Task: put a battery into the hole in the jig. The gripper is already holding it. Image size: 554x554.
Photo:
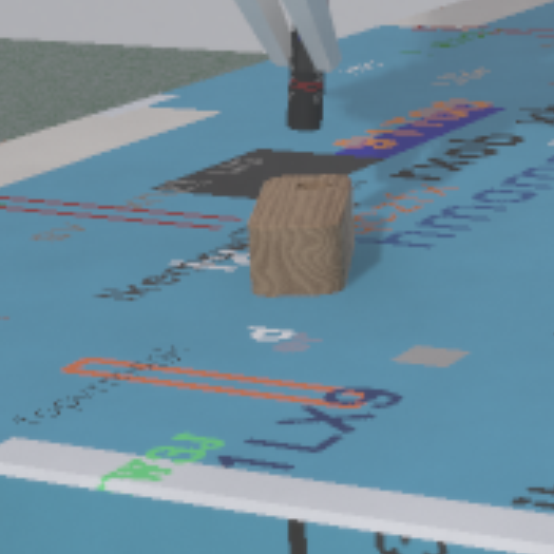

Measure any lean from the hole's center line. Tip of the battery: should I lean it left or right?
Right.
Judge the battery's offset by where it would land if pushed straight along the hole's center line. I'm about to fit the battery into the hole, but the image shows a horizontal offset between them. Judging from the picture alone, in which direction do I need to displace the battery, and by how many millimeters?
Right, 2 mm.
